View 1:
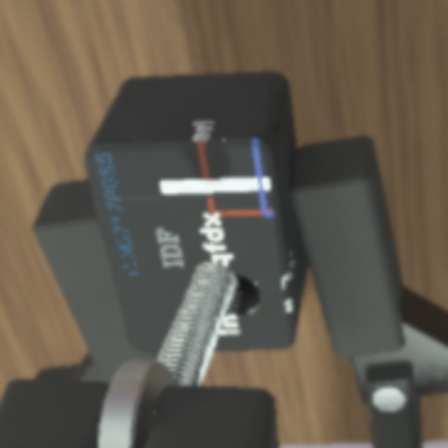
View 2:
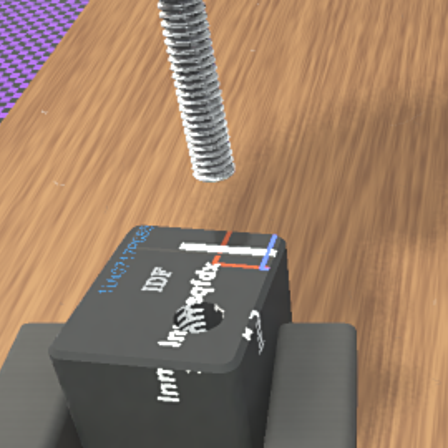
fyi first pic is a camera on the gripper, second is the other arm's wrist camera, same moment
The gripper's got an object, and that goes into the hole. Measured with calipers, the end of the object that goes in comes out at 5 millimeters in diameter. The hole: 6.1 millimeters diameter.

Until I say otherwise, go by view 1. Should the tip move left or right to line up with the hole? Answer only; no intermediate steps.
Right

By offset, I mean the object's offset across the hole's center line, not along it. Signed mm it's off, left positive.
2.9 mm

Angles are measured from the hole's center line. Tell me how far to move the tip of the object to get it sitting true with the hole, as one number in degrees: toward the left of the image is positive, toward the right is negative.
3.1°

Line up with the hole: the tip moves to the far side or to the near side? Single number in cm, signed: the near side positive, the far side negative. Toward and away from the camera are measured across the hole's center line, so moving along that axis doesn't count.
-0.99

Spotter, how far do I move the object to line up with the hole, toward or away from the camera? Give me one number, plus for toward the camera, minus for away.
-9.9 mm
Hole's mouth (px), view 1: (236, 295)
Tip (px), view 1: (215, 279)
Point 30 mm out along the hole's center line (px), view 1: (199, 439)
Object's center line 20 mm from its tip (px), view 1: (175, 380)
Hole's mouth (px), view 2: (198, 316)
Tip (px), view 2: (214, 173)
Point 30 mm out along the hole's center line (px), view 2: (151, 60)
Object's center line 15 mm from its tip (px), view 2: (188, 40)
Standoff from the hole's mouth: 1.36 cm
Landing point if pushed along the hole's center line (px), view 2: (228, 270)
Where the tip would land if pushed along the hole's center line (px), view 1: (232, 222)

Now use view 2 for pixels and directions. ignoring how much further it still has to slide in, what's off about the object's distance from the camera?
it's too far

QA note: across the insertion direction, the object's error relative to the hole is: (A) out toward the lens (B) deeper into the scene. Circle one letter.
B
